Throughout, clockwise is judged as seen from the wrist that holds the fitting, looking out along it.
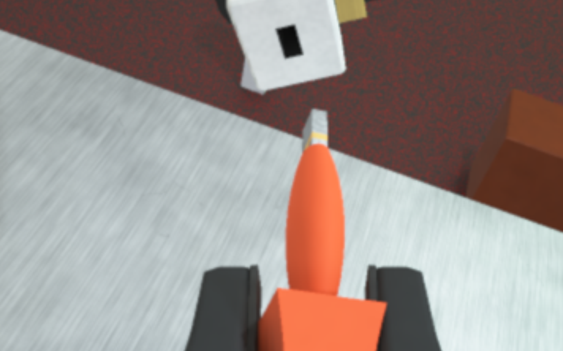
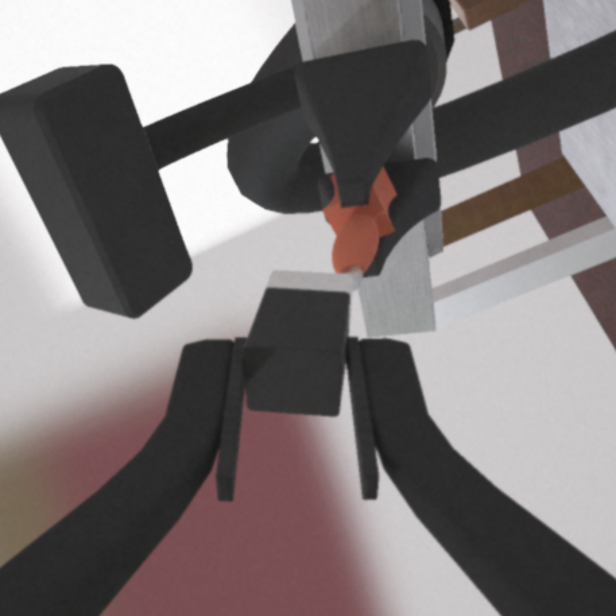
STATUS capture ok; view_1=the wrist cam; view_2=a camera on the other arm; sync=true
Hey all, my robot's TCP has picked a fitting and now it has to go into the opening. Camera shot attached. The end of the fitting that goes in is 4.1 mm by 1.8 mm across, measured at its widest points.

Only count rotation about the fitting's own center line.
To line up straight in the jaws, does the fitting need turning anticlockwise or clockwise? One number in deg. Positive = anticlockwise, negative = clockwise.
+17
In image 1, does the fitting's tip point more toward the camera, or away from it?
away
